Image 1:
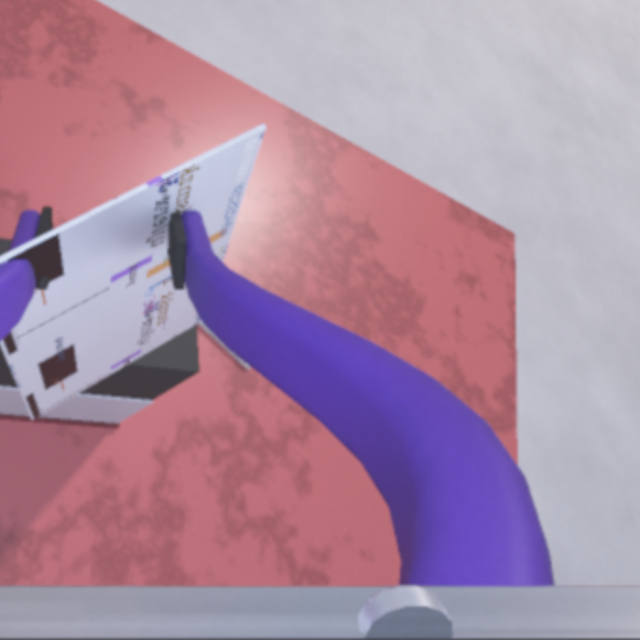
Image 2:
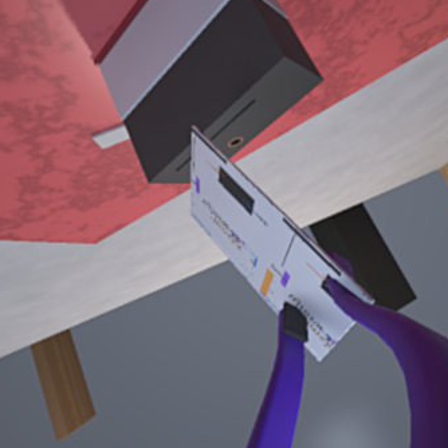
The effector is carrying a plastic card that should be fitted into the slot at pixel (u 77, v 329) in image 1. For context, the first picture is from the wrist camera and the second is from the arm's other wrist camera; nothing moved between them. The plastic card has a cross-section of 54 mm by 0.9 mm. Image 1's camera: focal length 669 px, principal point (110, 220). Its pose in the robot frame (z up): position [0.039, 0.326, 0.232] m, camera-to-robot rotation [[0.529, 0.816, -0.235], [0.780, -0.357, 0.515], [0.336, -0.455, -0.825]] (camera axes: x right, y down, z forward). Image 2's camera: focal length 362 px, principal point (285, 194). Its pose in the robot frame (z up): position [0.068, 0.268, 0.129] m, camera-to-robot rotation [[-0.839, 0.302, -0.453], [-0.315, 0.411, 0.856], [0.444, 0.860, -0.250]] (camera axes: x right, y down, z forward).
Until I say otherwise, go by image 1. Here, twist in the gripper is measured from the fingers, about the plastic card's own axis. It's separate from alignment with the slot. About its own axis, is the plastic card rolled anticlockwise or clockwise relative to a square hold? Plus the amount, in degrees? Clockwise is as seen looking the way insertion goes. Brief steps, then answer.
Across its tip, its midline runs from (35, 416) to (199, 320)
Square in the fingers, that would run from (25, 366) to (216, 366)
So it's rolled about 31° anticlockwise
Answer: 31° anticlockwise
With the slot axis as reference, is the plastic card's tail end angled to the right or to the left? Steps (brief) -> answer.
Tip at (120, 366)
50 mm back along its center line: (123, 289)
If it were straight, that would be at (204, 299)
The difference has a component of 75.8 px to the left
At about 4.52 px/mm, that's 75.8 / 4.52 = 16.8 mm
Its tail end leans asin(16.8 / 50) = 20° that way, so its tip points to the right
Answer: left
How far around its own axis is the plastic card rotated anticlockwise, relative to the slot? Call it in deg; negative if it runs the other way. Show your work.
Across its tip, its midline runs from (35, 416) to (199, 320)
Matched to the slot, that would run from (25, 366) to (216, 366)
So it's rolled about 31° anticlockwise
Answer: 31
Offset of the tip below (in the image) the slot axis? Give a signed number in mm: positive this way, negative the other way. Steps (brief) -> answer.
Tip at (120, 366), slot at (77, 329)
Gap along the axis ≈ 15.6 mm
Pushed straight in, it lands at (101, 381)
Its miss has a component of 49.1 px toward the bottom of the picture
Scale that way ≈ 3.35 px/mm
Offset = 49.1 / 3.35 = 14.7 mm
Answer: 14.7
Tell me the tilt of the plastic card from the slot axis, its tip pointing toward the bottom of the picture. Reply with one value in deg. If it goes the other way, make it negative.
1
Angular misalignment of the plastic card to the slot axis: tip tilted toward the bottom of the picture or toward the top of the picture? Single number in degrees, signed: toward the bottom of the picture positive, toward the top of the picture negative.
1
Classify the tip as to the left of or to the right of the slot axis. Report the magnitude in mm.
7.7 mm right
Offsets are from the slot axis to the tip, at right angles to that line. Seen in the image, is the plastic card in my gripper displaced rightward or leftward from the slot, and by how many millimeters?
Rightward, 7.7 mm
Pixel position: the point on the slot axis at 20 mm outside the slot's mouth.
(99, 306)
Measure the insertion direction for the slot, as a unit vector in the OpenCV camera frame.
[-0.34, 0.45, 0.82]
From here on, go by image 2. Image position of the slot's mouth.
(212, 138)
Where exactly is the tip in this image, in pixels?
(191, 175)
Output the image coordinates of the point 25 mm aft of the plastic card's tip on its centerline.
(228, 214)
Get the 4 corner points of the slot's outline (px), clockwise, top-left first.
(176, 170), (252, 100), (255, 101), (178, 170)
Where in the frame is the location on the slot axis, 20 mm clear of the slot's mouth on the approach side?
(230, 175)
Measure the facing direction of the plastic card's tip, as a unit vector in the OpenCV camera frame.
[-0.68, -0.64, 0.37]
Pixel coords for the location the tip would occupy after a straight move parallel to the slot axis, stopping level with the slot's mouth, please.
(177, 144)
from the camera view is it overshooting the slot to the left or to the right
to the left
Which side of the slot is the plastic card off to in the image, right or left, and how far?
Left, 15.0 mm
